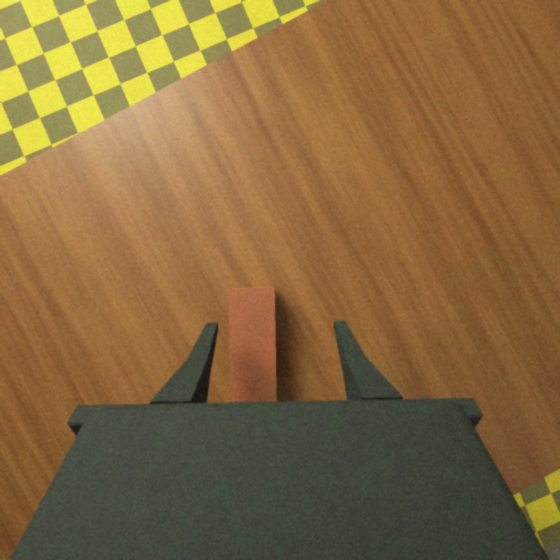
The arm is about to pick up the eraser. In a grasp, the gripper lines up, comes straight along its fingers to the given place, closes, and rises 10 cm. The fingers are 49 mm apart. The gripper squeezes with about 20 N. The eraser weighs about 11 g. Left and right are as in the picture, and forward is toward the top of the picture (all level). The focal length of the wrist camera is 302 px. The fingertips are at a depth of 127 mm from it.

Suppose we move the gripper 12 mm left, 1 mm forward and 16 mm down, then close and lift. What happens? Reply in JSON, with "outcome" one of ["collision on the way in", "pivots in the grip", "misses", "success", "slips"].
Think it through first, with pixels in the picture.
Open fingertips: [199, 318] and [303, 316]
Their height above the table: 8 mm
Way in: clear.
The fingers overlap it by 5 mm from their tips.
Width at the pads: 20 mm
Once gripped, the pads press on it head-on.
Weight: about 11 g
Center of mass: [253, 343]
The pads can hold that.
Answer: {"outcome": "success"}

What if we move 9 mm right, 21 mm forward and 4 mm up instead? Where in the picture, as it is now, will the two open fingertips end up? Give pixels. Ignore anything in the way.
[237, 275] and [357, 274]

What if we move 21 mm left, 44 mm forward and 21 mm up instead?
[147, 207] and [287, 205]

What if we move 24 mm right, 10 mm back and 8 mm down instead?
[274, 345] and [383, 343]

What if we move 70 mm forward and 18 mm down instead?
[225, 174] and [326, 173]
